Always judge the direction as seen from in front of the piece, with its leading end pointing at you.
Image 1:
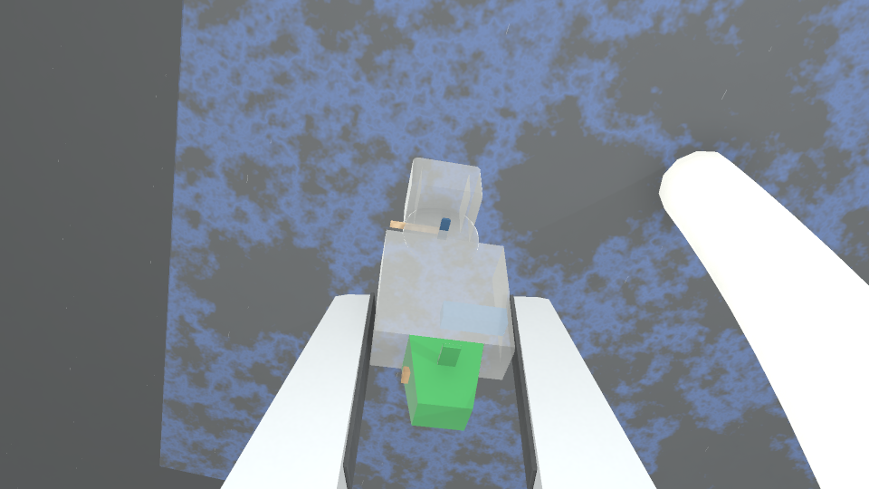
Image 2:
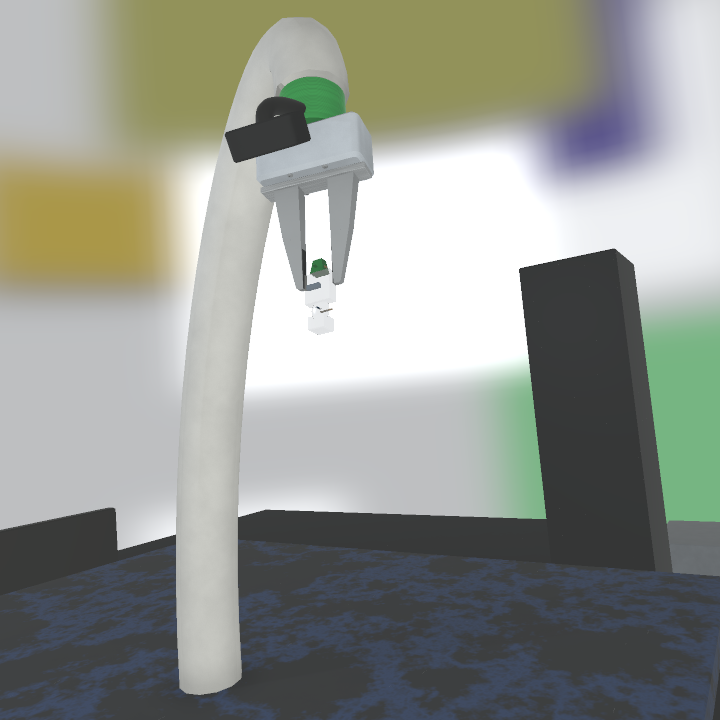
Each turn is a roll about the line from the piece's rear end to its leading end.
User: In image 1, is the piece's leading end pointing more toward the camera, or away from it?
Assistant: Away
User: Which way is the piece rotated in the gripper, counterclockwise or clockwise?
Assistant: Counterclockwise
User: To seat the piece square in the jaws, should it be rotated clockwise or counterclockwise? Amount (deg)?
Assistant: Clockwise, 10°
